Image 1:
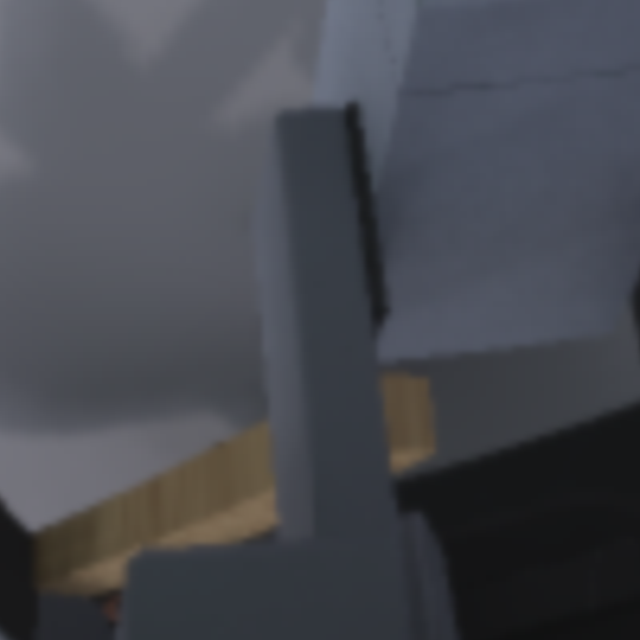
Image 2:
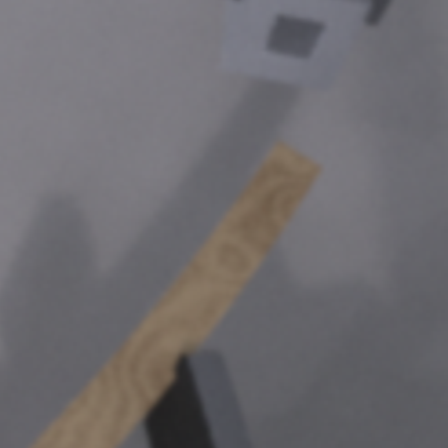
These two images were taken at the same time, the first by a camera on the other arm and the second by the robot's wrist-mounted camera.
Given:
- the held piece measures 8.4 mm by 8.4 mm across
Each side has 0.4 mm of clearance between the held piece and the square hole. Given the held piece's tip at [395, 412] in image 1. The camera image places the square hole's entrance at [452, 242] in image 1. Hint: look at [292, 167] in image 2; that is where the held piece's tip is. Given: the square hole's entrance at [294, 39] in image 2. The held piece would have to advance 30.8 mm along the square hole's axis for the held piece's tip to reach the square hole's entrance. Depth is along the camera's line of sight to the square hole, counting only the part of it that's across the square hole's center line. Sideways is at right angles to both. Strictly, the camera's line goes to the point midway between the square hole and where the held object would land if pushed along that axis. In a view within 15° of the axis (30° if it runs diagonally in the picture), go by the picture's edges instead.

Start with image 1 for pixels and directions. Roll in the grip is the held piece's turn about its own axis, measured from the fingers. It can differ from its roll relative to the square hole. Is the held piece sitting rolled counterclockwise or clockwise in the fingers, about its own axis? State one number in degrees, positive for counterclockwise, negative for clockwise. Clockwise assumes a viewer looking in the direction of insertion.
10
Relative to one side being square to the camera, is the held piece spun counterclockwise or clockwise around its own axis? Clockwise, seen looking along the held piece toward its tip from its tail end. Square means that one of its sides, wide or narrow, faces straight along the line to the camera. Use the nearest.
counterclockwise
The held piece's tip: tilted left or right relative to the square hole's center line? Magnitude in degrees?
27° right
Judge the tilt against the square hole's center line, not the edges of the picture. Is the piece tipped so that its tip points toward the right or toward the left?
Its tip points toward the right.
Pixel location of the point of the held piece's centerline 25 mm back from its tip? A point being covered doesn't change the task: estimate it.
[261, 479]
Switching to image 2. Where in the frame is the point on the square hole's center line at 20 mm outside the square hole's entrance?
[294, 121]
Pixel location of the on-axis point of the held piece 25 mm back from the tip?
[208, 287]
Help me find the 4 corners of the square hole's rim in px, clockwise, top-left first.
[278, 15], [326, 25], [309, 61], [263, 52]
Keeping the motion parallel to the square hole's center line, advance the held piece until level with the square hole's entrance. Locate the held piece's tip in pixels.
[293, 35]
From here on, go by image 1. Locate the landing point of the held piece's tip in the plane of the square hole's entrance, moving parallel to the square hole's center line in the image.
[448, 251]
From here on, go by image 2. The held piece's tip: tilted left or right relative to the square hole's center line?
right
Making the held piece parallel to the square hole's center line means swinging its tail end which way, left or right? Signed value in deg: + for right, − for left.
27
